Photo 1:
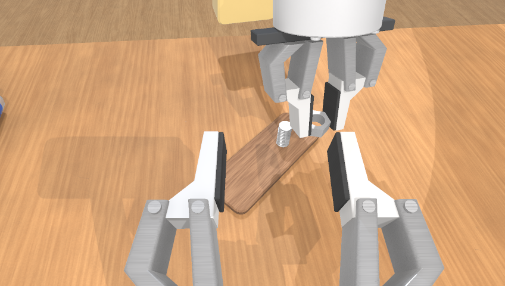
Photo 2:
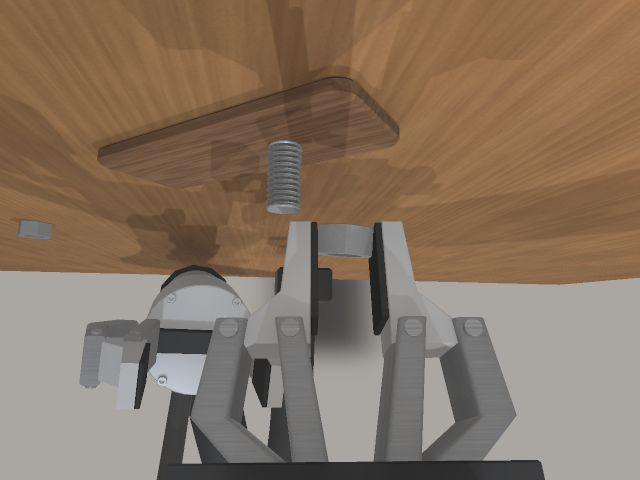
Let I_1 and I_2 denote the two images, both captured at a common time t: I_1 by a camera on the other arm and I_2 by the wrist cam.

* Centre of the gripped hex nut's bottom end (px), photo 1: (315, 127)
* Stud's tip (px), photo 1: (285, 125)
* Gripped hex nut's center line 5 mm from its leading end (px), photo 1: (316, 123)
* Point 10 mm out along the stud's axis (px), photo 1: (287, 115)
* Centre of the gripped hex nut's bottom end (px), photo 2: (345, 227)
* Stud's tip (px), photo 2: (283, 210)
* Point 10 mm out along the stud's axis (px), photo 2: (282, 245)
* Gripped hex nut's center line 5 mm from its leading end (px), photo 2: (344, 243)
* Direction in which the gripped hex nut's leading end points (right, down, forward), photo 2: [0.07, -0.99, 0.10]
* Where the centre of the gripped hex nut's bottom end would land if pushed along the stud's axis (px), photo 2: (345, 218)
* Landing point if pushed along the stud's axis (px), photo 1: (314, 130)
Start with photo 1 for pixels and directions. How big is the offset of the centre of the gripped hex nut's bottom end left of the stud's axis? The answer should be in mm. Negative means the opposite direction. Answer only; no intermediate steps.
-20.3
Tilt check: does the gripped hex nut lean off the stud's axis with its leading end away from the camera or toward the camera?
Away
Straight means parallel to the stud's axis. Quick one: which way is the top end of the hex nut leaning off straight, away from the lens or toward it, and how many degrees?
Toward the lens, 5°
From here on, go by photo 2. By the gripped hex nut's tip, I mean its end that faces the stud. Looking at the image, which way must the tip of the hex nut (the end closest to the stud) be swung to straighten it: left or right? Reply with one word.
left
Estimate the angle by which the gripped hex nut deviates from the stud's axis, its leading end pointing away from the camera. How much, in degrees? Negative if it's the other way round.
-4
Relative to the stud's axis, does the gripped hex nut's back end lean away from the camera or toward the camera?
Away
